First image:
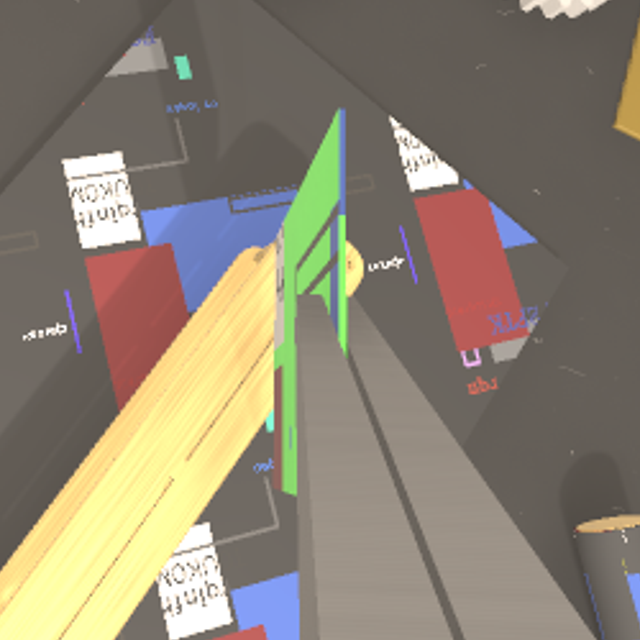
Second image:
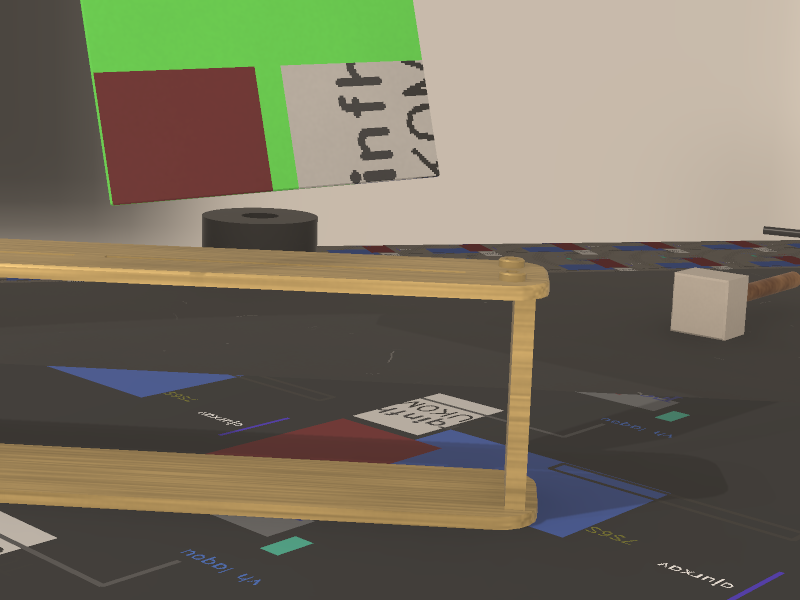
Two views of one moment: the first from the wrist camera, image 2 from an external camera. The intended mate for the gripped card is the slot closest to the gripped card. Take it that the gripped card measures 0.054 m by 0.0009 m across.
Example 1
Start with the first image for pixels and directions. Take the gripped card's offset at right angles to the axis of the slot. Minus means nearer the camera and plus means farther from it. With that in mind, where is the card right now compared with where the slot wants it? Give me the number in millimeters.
+0.9 mm

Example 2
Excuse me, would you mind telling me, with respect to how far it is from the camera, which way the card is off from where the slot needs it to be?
Too far from the camera

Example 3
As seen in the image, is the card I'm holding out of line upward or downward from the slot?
downward

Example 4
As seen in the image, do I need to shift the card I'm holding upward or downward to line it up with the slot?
upward

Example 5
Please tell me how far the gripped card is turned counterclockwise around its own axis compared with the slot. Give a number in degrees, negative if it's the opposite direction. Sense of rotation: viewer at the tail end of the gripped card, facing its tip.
36

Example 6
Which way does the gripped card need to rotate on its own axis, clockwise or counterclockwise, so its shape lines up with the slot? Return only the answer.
Clockwise

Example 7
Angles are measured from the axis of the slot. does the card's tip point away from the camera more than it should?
yes

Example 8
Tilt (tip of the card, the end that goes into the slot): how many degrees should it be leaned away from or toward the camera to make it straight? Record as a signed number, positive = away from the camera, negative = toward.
-16°
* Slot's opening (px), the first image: (252, 364)
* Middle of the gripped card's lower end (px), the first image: (276, 360)
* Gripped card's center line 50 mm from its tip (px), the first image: (306, 333)
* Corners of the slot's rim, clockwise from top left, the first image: (311, 276), (316, 279), (189, 458), (184, 454)
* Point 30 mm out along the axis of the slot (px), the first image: (306, 346)
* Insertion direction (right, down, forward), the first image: [-0.24, 0.23, 0.94]
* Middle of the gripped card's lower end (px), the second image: (285, 190)
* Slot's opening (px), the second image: (283, 264)
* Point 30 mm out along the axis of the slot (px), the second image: (287, 61)
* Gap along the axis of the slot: 11.3 mm
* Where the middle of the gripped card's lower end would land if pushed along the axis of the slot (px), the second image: (284, 265)
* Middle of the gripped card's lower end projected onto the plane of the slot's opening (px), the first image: (257, 366)
